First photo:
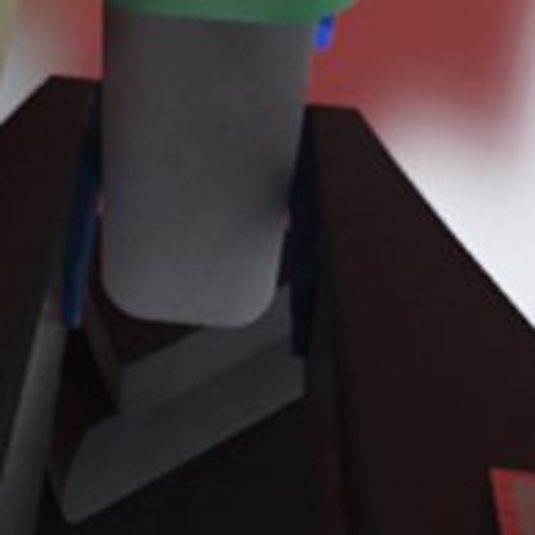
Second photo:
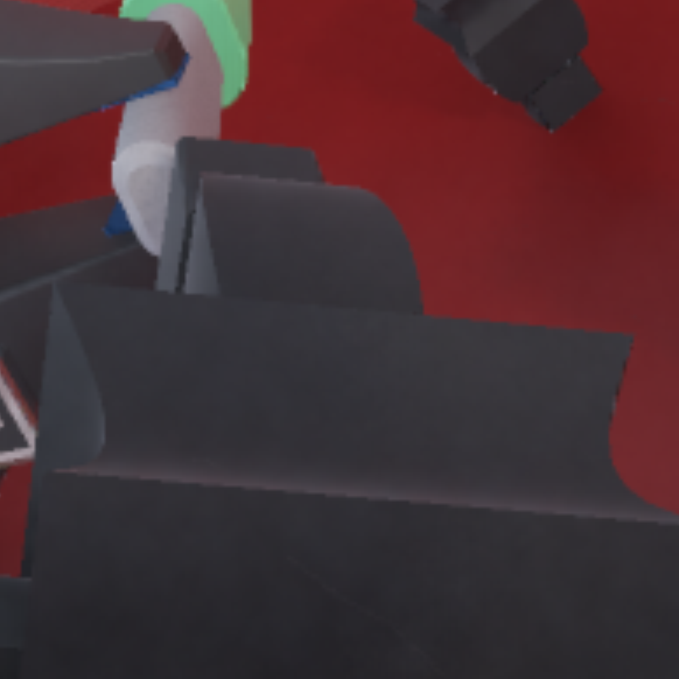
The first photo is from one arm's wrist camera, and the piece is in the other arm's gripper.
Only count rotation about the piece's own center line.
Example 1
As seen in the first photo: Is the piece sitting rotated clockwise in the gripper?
no
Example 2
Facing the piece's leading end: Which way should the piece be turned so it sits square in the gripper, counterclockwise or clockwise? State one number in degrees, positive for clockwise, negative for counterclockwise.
6
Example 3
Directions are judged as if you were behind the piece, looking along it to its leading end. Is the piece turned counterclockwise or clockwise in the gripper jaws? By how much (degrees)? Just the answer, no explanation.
6° clockwise
